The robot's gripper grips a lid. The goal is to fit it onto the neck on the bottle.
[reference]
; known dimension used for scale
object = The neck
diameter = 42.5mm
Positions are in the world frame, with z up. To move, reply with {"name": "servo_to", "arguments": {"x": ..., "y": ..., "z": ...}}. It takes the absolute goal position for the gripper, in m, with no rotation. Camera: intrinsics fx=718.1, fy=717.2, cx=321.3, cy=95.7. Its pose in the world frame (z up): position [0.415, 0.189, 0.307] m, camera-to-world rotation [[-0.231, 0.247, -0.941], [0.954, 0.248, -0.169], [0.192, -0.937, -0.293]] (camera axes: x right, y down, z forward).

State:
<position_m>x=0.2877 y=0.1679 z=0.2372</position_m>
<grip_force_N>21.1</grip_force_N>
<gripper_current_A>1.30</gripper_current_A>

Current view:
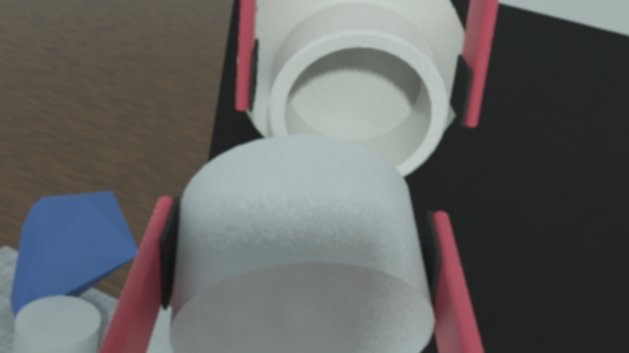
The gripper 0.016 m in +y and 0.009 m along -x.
{"name": "servo_to", "arguments": {"x": 0.2787, "y": 0.1839, "z": 0.2372}}
